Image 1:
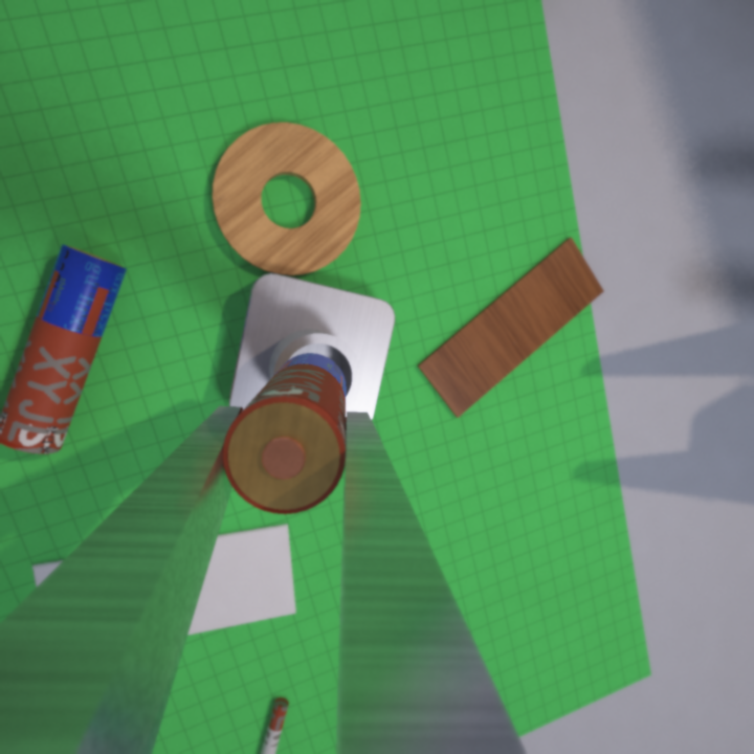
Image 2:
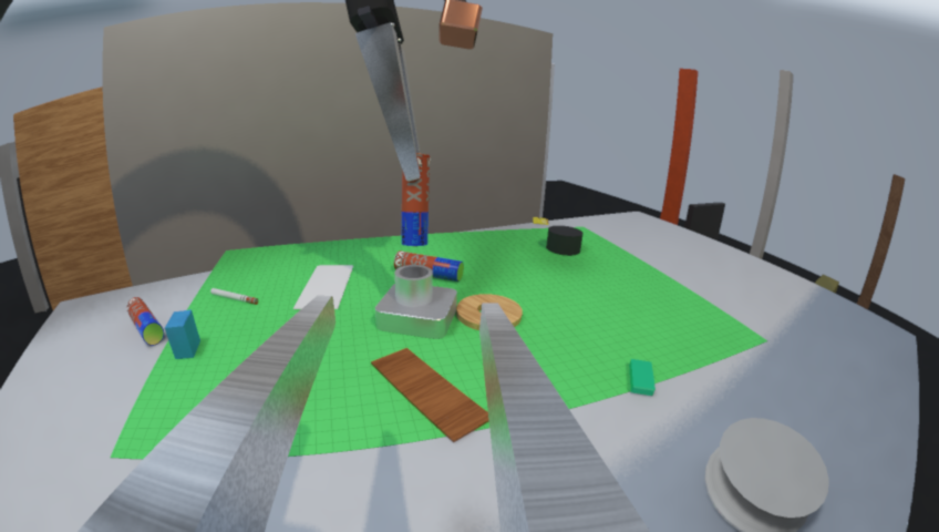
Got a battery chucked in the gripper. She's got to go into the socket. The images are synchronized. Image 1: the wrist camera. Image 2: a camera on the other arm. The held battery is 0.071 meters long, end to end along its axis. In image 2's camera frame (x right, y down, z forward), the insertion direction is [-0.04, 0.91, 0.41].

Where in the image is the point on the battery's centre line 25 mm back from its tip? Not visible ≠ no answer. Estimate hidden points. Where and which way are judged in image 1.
(304, 404)
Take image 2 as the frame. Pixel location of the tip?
(414, 244)
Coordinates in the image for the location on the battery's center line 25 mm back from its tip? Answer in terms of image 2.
(415, 212)
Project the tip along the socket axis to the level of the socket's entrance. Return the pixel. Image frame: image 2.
(414, 269)
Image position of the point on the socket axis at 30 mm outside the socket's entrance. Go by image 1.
(333, 393)
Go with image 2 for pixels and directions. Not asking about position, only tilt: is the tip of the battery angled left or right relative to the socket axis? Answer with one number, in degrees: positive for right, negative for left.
-1
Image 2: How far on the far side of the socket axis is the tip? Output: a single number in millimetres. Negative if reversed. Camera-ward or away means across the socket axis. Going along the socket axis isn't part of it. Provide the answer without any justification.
+5.4
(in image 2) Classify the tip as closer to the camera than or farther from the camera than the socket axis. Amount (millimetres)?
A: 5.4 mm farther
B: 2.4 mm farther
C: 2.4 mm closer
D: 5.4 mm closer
A
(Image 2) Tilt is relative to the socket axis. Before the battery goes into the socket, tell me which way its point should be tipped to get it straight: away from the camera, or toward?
Away
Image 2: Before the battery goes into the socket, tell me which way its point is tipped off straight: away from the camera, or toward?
Toward
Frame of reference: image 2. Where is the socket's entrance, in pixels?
(413, 272)
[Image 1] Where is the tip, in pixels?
(310, 387)
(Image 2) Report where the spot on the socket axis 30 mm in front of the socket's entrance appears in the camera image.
(413, 236)
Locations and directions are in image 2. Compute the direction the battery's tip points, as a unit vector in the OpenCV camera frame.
[-0.03, 0.97, 0.22]
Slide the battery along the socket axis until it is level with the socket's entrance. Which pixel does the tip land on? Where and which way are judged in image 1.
(302, 377)
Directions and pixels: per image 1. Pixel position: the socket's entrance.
(318, 378)
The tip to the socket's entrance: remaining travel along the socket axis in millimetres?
21.2 mm
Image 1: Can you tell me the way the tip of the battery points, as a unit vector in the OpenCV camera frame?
[-0.06, -0.15, 0.99]
